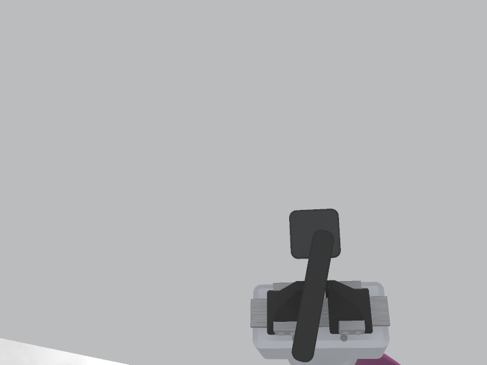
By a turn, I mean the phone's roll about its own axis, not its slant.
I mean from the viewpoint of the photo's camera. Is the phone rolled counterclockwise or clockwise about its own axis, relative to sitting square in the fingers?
clockwise
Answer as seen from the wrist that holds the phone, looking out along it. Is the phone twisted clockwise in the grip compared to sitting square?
no
